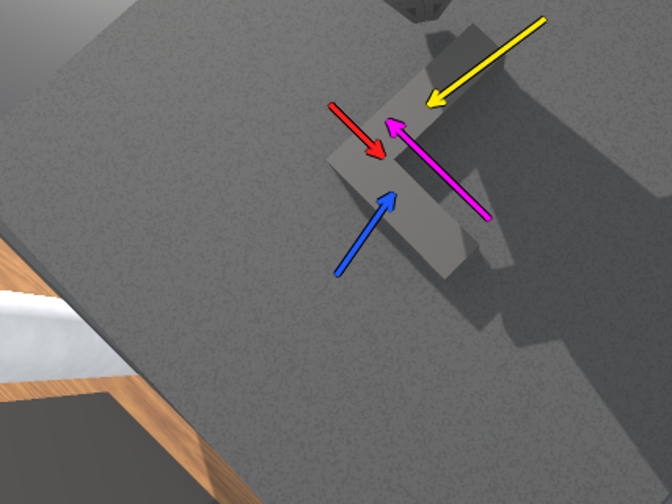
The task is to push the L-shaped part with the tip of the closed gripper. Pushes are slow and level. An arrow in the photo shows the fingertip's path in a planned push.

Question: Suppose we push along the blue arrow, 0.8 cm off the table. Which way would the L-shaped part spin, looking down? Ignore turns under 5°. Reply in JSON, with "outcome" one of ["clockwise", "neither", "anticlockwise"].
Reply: {"outcome": "neither"}
